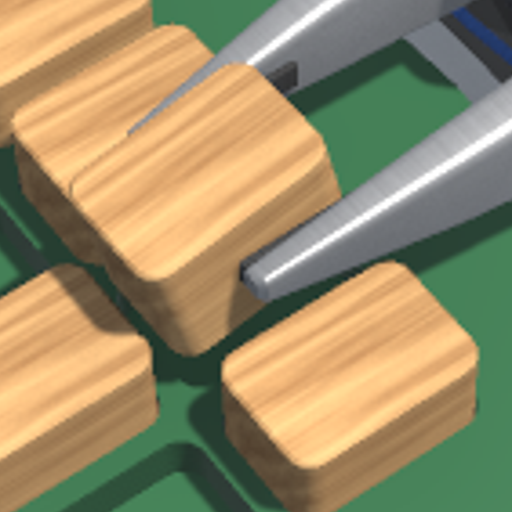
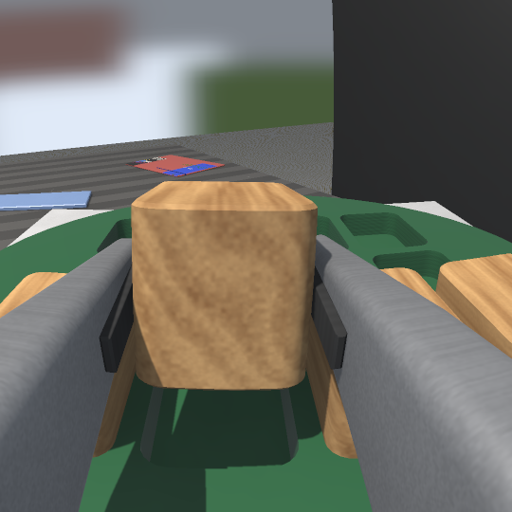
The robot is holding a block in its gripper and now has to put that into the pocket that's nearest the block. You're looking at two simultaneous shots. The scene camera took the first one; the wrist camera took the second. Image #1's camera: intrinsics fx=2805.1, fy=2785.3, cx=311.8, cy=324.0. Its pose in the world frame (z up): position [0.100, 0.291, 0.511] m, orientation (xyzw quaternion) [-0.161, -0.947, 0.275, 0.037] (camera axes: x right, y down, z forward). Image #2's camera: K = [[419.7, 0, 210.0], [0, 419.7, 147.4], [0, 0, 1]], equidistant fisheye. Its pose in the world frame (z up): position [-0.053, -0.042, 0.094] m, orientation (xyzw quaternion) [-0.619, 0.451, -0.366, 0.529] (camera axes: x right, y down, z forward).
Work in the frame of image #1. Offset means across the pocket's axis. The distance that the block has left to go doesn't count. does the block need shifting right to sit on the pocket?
yes

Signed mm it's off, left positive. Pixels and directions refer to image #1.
2 mm

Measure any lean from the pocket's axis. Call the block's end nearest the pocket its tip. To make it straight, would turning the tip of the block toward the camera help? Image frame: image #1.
Yes

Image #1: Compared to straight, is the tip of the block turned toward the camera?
No

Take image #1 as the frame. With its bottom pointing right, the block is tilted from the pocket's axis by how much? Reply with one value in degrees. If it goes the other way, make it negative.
+9

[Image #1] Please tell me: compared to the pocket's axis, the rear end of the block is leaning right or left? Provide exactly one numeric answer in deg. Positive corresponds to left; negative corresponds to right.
+9

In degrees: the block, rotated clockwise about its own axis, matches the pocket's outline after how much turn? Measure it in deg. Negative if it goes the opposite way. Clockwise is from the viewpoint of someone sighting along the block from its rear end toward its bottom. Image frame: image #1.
+1

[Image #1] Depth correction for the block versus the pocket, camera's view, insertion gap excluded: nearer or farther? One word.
farther

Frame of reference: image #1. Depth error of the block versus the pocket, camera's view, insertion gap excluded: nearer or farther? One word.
nearer
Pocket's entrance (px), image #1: (241, 288)
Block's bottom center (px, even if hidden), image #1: (230, 250)
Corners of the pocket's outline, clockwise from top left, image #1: (105, 291), (285, 182), (377, 284), (194, 398)
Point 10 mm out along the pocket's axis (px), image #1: (239, 261)
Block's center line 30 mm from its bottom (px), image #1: (198, 176)
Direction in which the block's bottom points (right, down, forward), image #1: [0.18, 0.46, 0.87]
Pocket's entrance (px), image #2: (220, 393)
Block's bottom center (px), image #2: (220, 338)
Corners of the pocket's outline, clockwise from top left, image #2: (164, 338), (278, 337), (302, 465), (135, 464)
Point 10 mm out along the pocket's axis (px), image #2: (219, 362)
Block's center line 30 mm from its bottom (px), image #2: (223, 206)
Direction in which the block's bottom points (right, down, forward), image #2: [-0.02, 1.00, 0.00]
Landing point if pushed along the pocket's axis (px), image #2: (221, 388)
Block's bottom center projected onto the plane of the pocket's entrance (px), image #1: (233, 292)

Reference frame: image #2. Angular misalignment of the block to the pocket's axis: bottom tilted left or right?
Left

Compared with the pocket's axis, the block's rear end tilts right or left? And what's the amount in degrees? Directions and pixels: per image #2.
Right, 2 degrees

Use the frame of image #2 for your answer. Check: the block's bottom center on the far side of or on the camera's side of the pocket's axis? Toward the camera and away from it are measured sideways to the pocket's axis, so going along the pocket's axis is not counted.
Far side

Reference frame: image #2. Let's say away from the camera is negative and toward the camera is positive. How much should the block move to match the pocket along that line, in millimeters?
+2 mm
